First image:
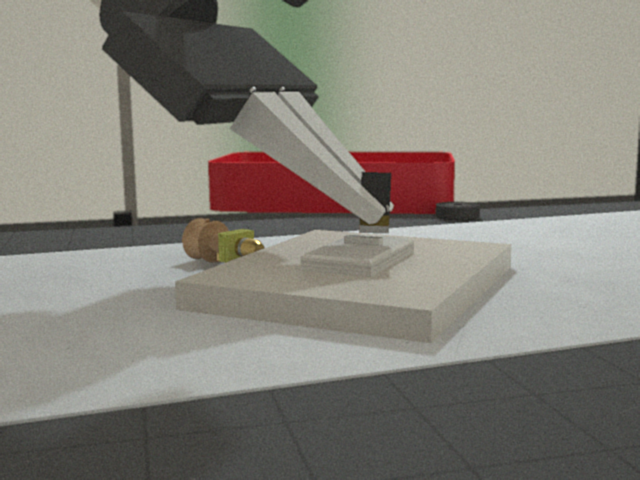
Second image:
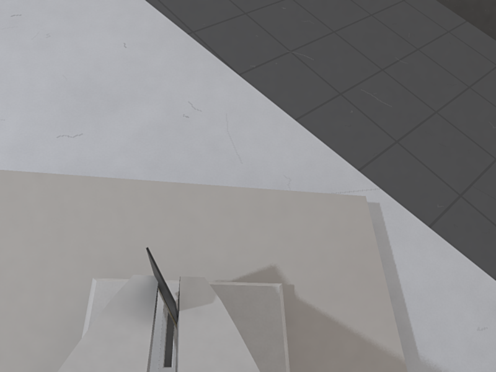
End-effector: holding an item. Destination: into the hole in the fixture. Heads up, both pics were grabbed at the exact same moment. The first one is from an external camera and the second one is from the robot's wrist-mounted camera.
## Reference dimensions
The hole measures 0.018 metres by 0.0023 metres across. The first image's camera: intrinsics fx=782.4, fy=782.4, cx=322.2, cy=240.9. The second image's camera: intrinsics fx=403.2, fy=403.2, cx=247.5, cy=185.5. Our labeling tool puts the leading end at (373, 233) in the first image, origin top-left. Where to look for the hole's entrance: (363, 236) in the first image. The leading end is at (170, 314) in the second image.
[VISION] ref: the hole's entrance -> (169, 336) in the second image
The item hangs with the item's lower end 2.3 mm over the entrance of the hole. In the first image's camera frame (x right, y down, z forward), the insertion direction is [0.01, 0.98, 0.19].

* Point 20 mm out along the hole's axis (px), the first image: (363, 200)
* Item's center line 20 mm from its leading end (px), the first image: (375, 197)
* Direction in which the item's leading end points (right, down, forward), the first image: [-0.04, 0.99, 0.09]
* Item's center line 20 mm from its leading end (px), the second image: (165, 292)
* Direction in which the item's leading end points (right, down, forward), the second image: [-0.08, 0.56, 0.83]
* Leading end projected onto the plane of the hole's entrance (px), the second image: (170, 316)
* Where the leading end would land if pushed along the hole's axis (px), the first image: (373, 237)

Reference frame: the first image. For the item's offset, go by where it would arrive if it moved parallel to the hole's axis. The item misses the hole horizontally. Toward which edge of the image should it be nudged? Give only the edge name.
left

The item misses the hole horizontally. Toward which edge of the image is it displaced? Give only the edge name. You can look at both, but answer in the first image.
right

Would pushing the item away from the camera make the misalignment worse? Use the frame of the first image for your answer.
No

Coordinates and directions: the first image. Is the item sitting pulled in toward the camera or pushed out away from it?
Pulled in toward the camera, 2.2 mm.

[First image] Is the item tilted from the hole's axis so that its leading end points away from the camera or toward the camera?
Toward

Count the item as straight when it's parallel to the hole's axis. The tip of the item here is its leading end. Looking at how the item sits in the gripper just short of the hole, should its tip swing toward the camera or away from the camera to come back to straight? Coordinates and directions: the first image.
Its tip should swing 6° away from the camera.

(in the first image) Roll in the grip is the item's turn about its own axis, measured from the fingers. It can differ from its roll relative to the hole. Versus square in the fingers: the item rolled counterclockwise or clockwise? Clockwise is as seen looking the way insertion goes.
Counterclockwise

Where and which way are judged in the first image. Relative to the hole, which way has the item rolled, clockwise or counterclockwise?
Counterclockwise

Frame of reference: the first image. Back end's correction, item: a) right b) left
b

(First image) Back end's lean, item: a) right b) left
a
